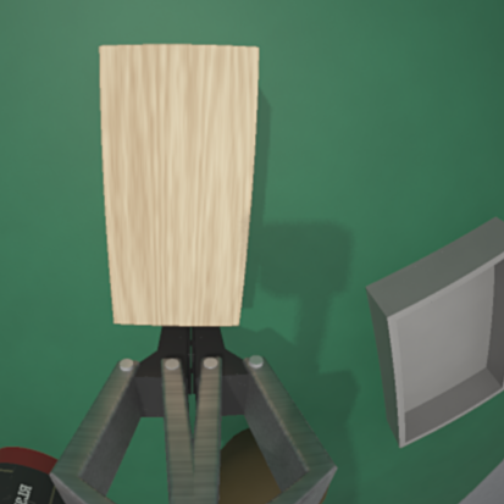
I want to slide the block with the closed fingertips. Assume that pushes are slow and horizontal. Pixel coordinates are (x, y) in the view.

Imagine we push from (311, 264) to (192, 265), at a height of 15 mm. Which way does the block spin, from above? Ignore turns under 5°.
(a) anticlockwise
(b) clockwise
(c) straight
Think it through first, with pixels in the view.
In the view, it goes mostly left.
The center of mass is at (178, 182).
The push's line passes below the center of mass.
Pushing left, below the center of mass, turns it clockwise.
Answer: b
